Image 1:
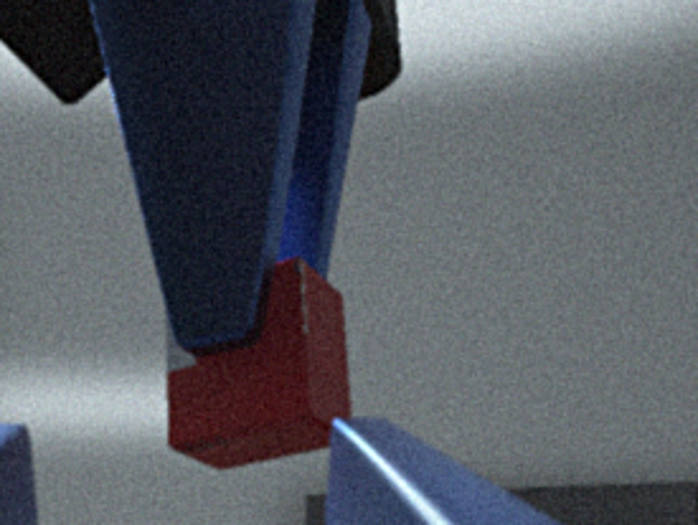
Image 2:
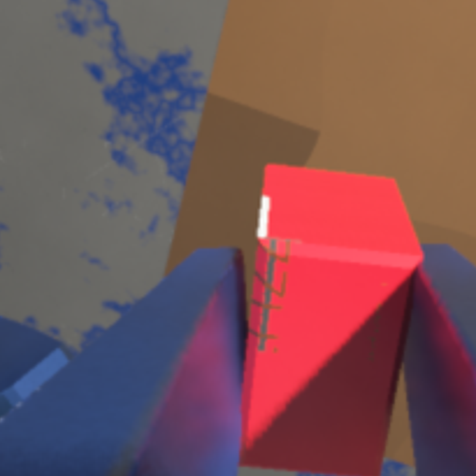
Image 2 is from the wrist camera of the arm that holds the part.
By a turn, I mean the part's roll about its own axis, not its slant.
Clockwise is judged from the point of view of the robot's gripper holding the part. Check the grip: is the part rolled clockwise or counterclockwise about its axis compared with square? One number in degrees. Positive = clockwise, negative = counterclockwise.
8

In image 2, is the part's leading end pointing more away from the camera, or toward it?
away
